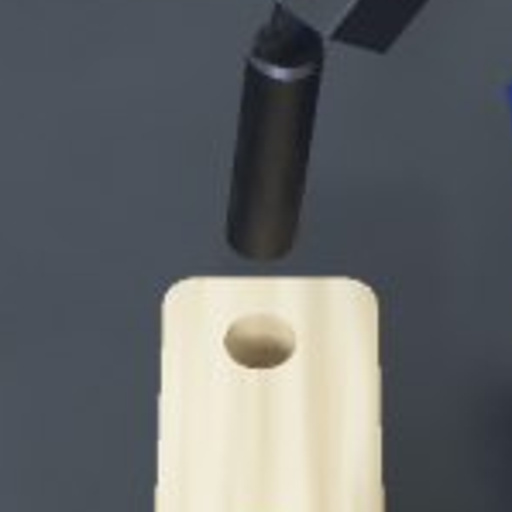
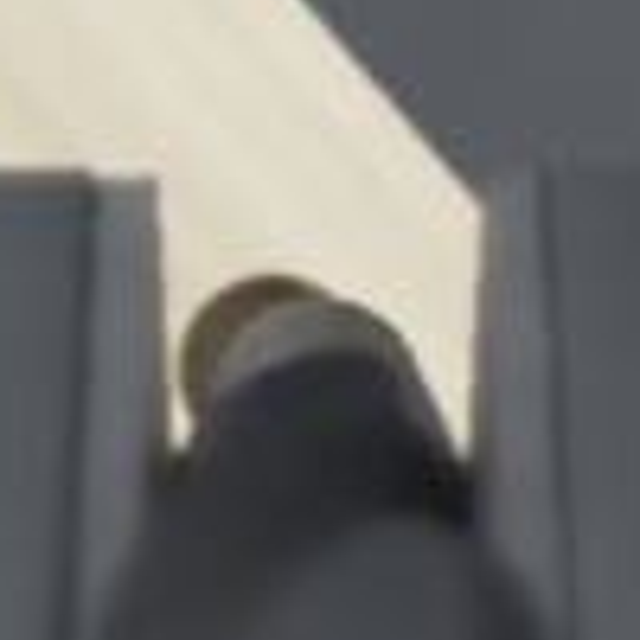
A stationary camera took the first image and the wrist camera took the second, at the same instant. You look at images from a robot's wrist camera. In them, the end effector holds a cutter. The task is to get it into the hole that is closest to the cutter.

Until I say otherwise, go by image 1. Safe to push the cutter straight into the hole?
No. Swing the cutter's back end 5° left and 4° away from the camera, pivoting on its leading end. Then push it straight in.
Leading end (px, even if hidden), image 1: [260, 237]
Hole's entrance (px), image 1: [260, 341]
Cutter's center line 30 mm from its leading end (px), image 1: [286, 50]
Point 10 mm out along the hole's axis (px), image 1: [260, 281]
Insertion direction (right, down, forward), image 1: [0.00, 0.67, 0.74]
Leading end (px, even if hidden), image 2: [320, 401]
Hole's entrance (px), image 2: [273, 370]
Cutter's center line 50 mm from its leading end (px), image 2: [320, 589]
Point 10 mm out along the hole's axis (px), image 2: [300, 387]
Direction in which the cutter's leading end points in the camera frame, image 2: [0.00, -0.15, 0.99]
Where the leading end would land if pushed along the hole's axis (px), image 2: [271, 370]
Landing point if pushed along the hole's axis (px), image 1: [260, 341]
